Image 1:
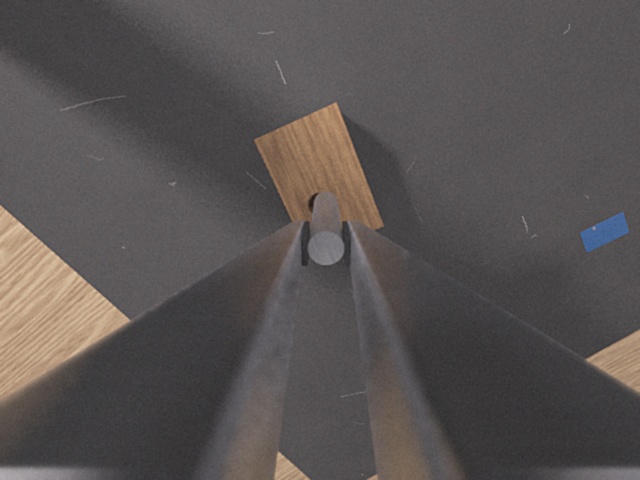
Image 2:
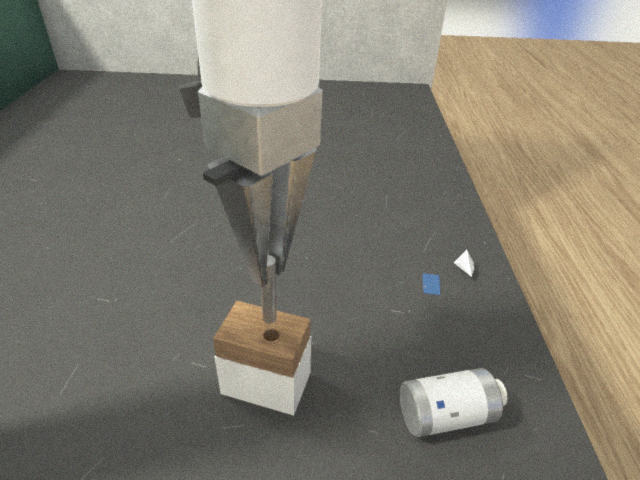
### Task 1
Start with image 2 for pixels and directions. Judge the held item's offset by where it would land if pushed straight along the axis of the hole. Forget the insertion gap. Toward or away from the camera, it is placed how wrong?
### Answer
Too far away from the camera
